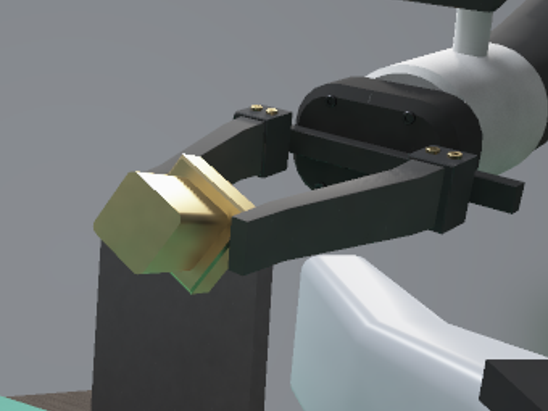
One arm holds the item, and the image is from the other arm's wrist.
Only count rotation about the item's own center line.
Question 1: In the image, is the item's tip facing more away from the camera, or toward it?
Toward
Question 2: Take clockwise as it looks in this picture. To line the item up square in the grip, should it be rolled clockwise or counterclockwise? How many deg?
23 degrees counterclockwise
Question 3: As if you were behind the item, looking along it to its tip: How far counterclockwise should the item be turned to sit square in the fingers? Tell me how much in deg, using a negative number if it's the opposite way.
-23
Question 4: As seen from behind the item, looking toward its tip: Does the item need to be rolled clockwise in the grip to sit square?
Yes
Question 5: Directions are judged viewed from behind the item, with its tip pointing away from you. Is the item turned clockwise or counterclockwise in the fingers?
Counterclockwise
